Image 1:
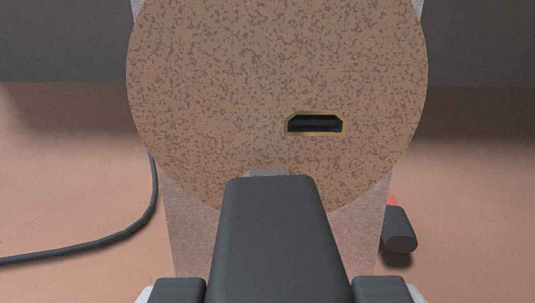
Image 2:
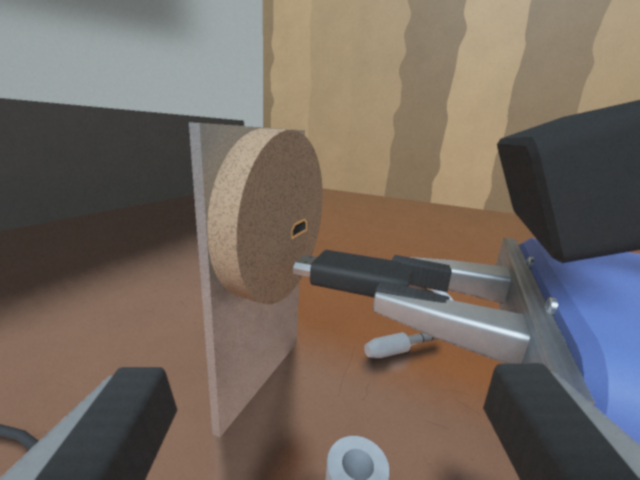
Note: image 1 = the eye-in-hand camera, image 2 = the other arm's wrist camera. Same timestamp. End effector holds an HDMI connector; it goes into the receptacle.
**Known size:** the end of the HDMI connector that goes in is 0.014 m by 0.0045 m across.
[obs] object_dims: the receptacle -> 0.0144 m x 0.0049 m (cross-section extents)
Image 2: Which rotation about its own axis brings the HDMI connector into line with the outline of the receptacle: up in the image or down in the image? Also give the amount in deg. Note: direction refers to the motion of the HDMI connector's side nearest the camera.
2 degrees up

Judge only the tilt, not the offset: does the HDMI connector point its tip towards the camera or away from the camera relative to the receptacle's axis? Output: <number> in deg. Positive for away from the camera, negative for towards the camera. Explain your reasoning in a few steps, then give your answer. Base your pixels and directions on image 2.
If it were straight, the HDMI connector would be seen about 66° from end-on
It's seen about 68° from end-on
Its tail end leans 68 - 66 = 2° away from the camera, so its tip points towards the camera
Answer: -2

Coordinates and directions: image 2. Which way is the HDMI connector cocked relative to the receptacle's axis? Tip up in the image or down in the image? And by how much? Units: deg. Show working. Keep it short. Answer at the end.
Tip at (299, 262)
30 mm back along its center line: (365, 274)
If it were straight, that would be at (364, 277)
The difference has a component of 2.6 px up in the image
At about 2.41 px/mm, that's 2.6 / 2.41 = 1.1 mm
Its tail end leans asin(1.1 / 30) = 2° that way, so its tip points down in the image
Answer: 2 degrees down

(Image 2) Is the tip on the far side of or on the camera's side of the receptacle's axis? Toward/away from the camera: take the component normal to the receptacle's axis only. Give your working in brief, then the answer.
Image 2: tip at (299, 262), receptacle at (299, 227)
Image 1: tip at (269, 176), receptacle at (315, 123)
Let g be the gap along the axis, d the offset away from image 2's camera, and s the offset downward in image 2
s ≈ 15.8 mm
In image 2 it looks 2.6 mm out along the axis: 0.91 g + 0.42 d - 0.02 s = 2.6
In image 1 it looks -15.6 mm across the axis (right is positive): 0.73 d - 0.68 s = -15.6
Solving: g = 6.3 mm, d = -6.7 mm
Answer: Camera's side
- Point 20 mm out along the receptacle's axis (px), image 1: (326, 156)
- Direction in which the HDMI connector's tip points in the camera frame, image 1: [-0.03, -0.40, 0.92]
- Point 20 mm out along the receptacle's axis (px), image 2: (339, 235)
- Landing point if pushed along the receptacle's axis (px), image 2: (286, 259)
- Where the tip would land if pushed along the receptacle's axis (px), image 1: (269, 164)
